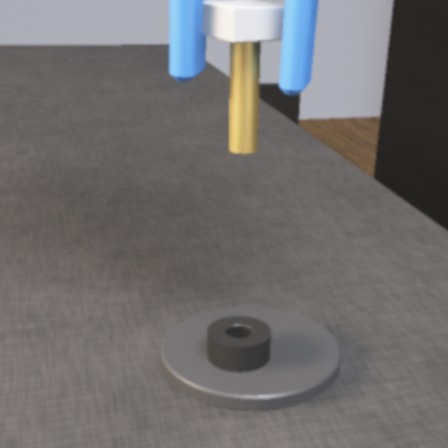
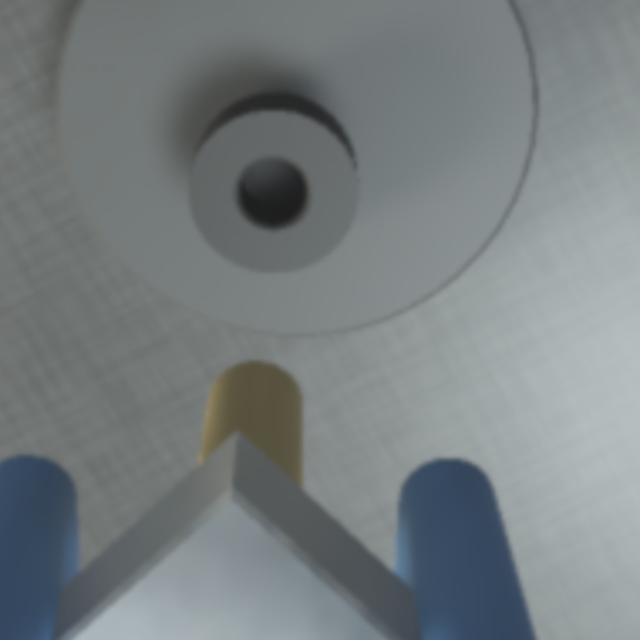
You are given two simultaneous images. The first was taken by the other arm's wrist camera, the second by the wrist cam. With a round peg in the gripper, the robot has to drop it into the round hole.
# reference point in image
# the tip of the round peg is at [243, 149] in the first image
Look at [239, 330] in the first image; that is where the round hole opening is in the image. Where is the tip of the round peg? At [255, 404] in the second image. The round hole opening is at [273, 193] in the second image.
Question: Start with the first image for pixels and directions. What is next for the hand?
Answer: It's lined up and straight, so slide it straight in.
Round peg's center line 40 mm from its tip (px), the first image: [245, 17]
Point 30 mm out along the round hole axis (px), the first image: [240, 256]
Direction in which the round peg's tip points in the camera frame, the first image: [-0.03, 0.87, 0.49]
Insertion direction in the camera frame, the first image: [-0.03, 0.87, 0.49]
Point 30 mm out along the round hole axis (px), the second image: [267, 268]
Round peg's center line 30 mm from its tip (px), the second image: [241, 571]
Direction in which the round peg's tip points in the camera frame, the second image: [0.02, -0.30, 0.95]
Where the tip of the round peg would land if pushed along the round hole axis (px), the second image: [273, 193]
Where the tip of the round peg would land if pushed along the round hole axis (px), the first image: [239, 330]
